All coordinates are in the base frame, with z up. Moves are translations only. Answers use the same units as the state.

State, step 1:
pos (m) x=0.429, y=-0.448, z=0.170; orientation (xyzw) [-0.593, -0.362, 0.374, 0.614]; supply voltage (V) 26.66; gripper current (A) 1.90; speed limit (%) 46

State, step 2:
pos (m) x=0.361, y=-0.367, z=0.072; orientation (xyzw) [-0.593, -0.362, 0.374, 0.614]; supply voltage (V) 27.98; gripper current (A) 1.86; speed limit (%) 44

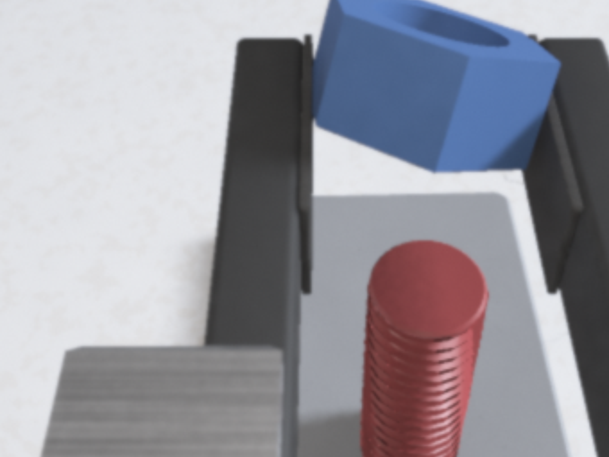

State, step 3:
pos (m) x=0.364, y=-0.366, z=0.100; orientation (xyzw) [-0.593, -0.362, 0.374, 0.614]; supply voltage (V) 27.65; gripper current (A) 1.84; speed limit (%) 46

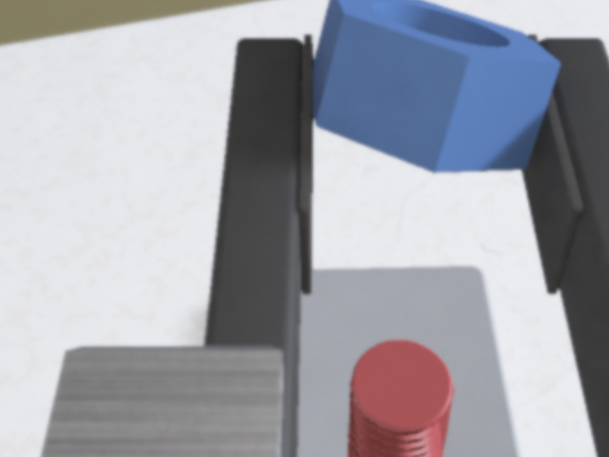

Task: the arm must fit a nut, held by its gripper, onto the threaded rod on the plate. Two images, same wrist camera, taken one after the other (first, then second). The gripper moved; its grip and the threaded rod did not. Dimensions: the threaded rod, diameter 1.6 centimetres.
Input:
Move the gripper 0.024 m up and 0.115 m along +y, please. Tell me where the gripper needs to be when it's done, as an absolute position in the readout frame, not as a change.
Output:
x=0.364, y=-0.251, z=0.124
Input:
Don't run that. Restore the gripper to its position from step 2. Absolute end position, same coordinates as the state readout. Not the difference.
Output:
x=0.361, y=-0.367, z=0.072
